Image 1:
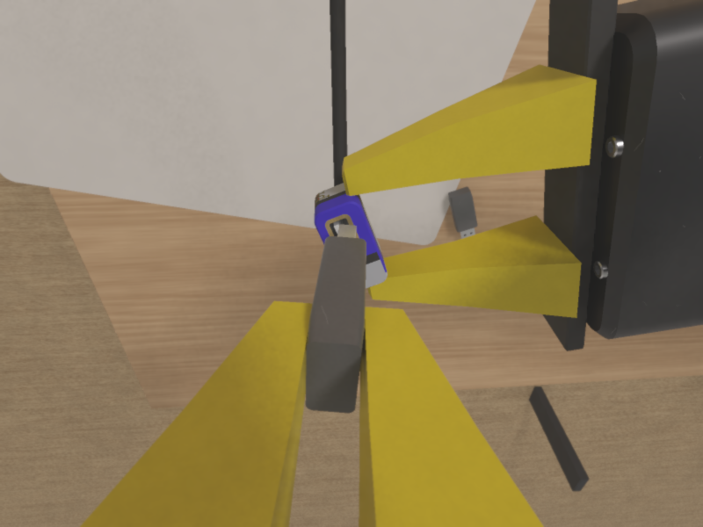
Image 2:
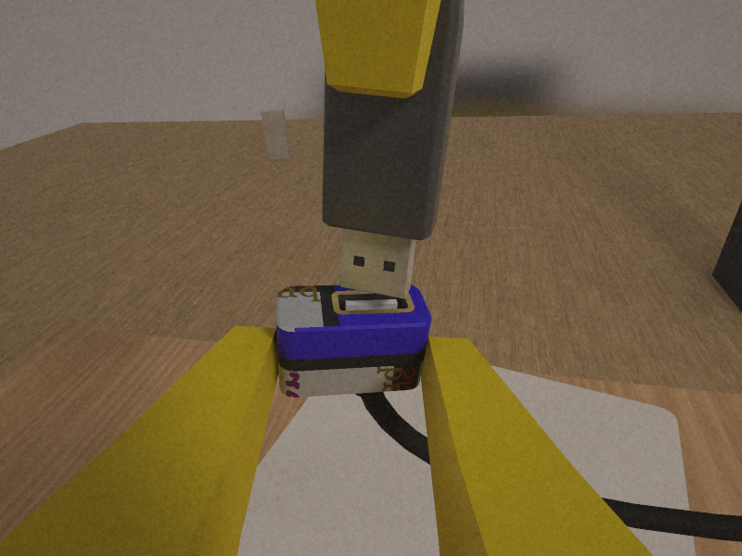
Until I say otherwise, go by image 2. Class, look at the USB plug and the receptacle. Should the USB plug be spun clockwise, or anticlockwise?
anticlockwise
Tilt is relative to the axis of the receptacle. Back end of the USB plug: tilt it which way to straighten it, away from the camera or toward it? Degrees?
Toward the camera, 6°
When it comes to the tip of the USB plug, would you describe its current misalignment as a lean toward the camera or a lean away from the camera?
Toward
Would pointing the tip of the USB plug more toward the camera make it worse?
Yes
